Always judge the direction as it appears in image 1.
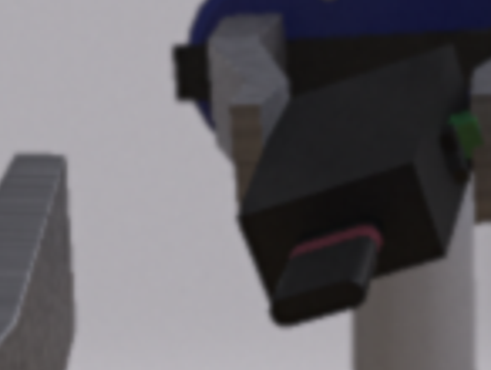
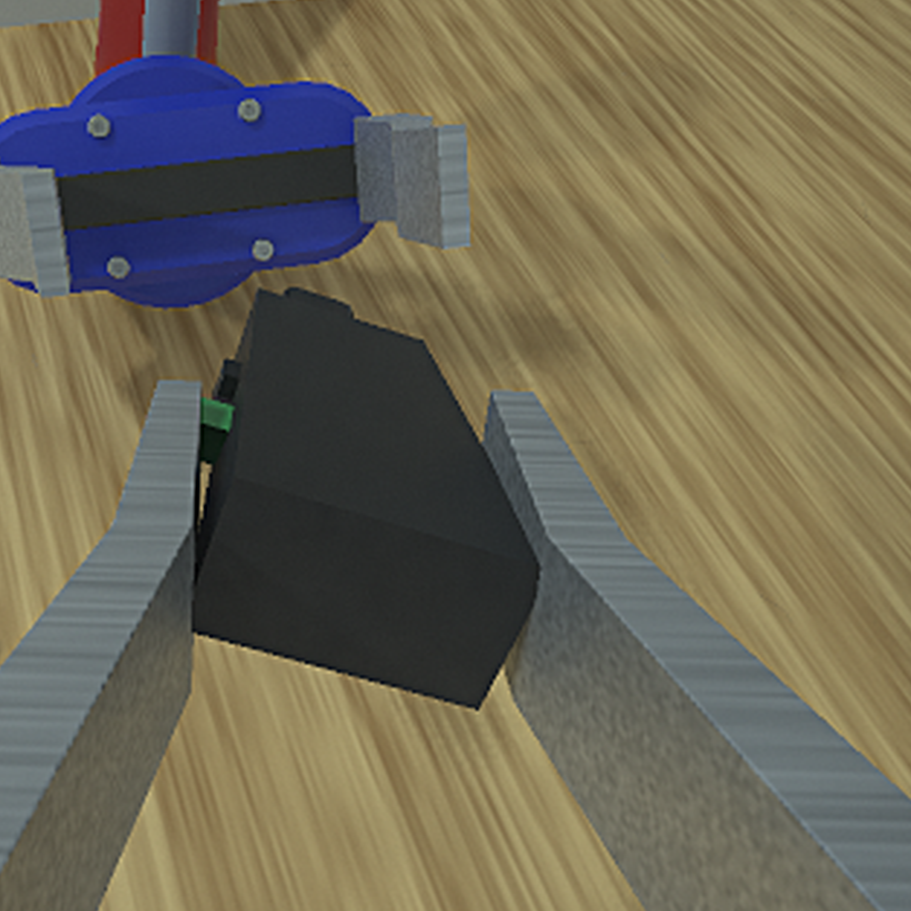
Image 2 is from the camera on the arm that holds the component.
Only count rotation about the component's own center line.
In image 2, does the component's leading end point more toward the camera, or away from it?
Away

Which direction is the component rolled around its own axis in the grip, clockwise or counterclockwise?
Counterclockwise

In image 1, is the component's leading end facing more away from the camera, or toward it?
Toward

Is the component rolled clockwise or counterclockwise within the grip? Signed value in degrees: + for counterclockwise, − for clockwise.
+16
